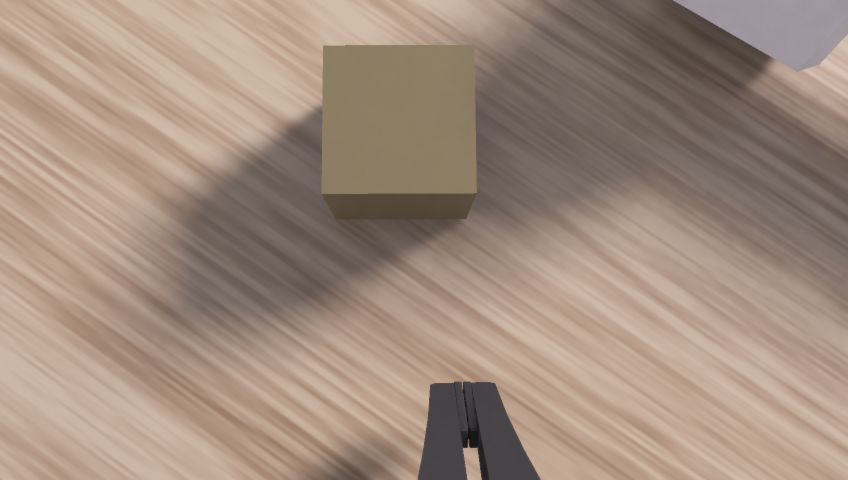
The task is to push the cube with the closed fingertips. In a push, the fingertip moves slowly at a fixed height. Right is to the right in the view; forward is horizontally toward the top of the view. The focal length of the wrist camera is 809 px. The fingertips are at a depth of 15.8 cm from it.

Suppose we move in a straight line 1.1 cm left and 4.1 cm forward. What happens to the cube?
It slides along with almost no turn.

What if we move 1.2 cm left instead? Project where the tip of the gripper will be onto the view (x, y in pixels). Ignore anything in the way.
(399, 390)

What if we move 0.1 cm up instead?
(462, 390)

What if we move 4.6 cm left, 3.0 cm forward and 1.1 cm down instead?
(241, 244)
